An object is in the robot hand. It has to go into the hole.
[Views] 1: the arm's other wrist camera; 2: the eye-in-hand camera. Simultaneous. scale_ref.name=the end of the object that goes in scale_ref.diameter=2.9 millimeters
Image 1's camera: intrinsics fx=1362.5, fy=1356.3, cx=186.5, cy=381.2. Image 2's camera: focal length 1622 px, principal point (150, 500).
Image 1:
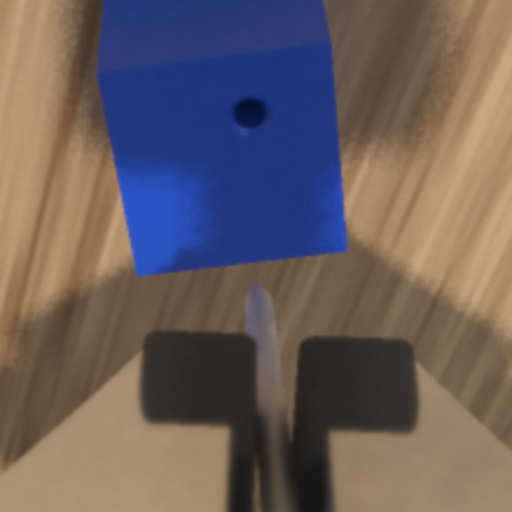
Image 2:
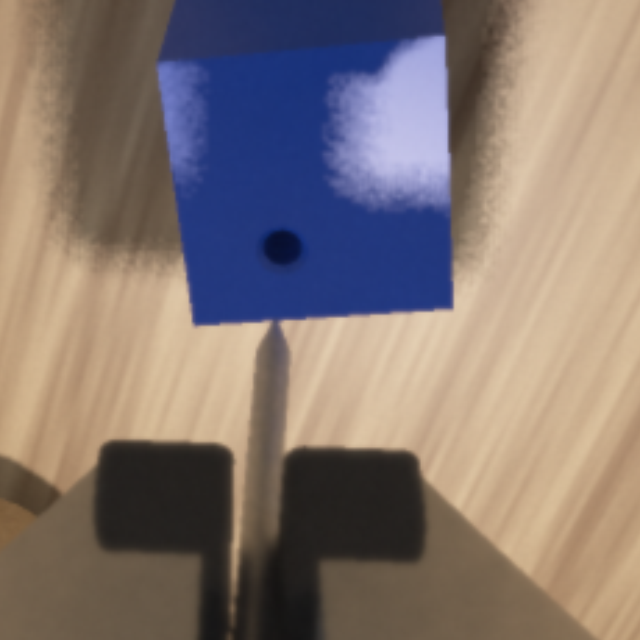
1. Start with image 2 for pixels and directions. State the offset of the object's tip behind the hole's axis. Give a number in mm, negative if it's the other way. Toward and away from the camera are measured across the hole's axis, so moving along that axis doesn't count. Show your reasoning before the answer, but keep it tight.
Image 2: tip at (275, 320), hole at (282, 250)
Image 1: tip at (256, 284), hole at (250, 116)
Let g be the gap along the axis, d the offset away from image 2's camera, and s the offset to the right in image 2
s ≈ 0.0 mm
In image 2 it looks 5.9 mm out along the axis: 0.45 g + 0.89 d = 5.9
In image 1 it looks 17.3 mm out along the axis: 0.47 g - 0.87 d - 0.13 s = 17.3
Solving: g = 25.4 mm, d = -6.2 mm
Answer: -6.2

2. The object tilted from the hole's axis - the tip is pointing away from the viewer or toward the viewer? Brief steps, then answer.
If it were straight, the object would be seen about 29° from end-on
It's seen about 39° from end-on
Its back end leans 39 - 29 = 10° away from the viewer, so its tip points toward the viewer
Answer: toward
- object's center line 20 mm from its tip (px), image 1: (266, 376)
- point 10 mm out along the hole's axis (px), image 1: (254, 159)
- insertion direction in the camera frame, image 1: [-0.01, -0.63, 0.78]
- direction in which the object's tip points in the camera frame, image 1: [0.00, -0.49, 0.87]
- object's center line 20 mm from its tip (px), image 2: (263, 486)
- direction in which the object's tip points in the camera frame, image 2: [0.10, -0.71, 0.69]
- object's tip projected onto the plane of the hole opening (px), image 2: (288, 193)
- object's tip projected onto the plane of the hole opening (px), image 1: (246, 163)
